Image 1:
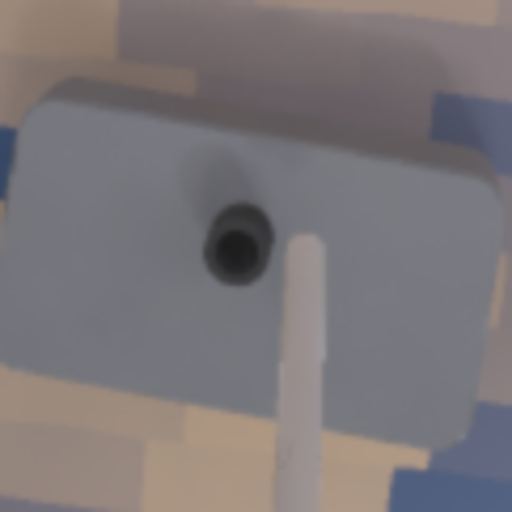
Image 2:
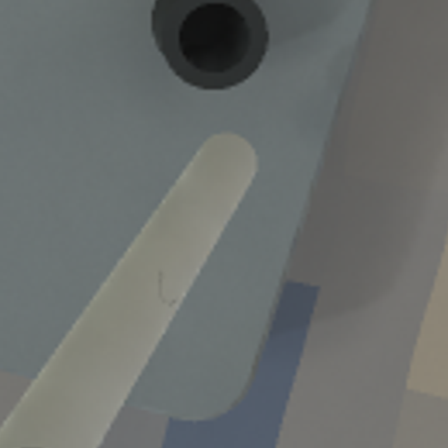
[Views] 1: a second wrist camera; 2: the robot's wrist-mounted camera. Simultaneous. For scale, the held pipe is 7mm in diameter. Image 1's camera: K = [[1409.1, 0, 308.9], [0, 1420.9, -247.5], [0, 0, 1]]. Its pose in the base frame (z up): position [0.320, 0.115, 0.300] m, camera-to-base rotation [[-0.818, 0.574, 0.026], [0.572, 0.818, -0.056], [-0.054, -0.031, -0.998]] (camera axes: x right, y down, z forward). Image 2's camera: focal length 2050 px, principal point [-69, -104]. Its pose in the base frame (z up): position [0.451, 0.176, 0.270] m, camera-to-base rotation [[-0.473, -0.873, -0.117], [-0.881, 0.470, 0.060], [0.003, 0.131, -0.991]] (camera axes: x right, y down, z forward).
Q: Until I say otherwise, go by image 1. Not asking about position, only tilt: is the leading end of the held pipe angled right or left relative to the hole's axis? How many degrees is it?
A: 6° left
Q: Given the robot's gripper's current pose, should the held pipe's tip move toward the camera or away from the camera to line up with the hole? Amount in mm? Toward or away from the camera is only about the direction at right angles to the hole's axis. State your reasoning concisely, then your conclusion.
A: Image 1: leading end at [305, 250], hole at [236, 252]
Image 2: leading end at [227, 162], hole at [214, 37]
Let g be the gap along the axis, d the offset away from image 1's camera, and s the offset to the right in image 1
s ≈ 12.4 mm
In image 1 it looks -4.4 mm out along the axis: 0.32 g + 0.95 d - 0.06 s = -4.4
In image 2 it looks 12.7 mm out along the axis: 0.24 g - 0.81 d + 0.54 s = 12.7
Solving: g = 5.6 mm, d = -5.7 mm
Answer: 5.7 mm away
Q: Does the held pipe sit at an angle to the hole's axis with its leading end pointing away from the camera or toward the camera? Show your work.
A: If it were straight, the held pipe would be seen about 18° from end-on
It's seen about 35° from end-on
Its rear end leans 35 - 18 = 17° away from the camera, so its leading end points toward the camera
Answer: toward
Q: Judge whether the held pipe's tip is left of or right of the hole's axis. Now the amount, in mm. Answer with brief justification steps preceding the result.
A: Leading end at [305, 250], hole at [236, 252]
Gap along the axis ≈ 5.7 mm
Pushed straight in, it lands at [307, 240]
Its miss has a component of 65.5 px right
Scale that way ≈ 5.29 px/mm
Offset = 65.5 / 5.29 = 12.4 mm
Answer: 12.4 mm right
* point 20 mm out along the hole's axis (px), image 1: [224, 289]
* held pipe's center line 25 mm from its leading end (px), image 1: [302, 340]
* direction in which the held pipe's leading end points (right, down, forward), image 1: [0.02, -0.27, 0.96]
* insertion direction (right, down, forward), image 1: [0.05, 0.03, 1.00]
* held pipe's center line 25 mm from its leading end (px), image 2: [190, 220]
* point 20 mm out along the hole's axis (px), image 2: [240, 74]
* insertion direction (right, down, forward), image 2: [0.00, -0.13, 0.99]
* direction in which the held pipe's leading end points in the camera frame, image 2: [0.29, -0.12, 0.95]
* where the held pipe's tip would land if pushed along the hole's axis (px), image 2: [220, 149]
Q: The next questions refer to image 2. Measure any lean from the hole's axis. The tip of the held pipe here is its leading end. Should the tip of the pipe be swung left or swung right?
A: It should be swung left.
